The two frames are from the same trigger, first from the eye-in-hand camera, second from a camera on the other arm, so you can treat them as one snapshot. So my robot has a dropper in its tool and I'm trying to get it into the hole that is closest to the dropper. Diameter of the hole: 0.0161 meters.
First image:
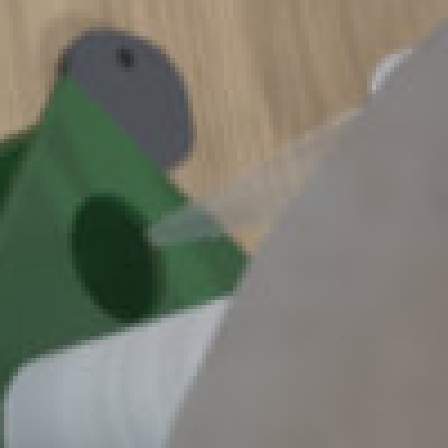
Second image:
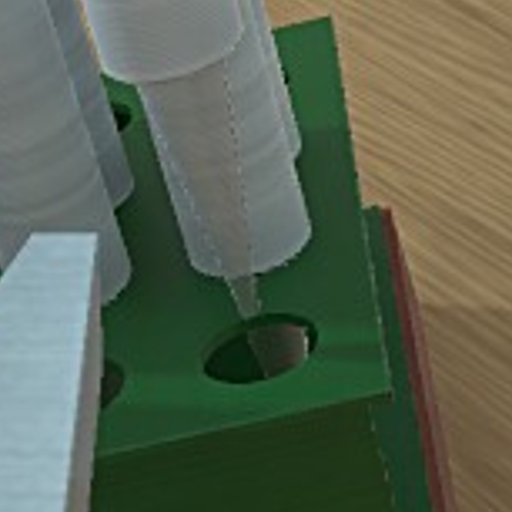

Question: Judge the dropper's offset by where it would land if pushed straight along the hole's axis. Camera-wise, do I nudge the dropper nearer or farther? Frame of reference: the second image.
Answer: farther
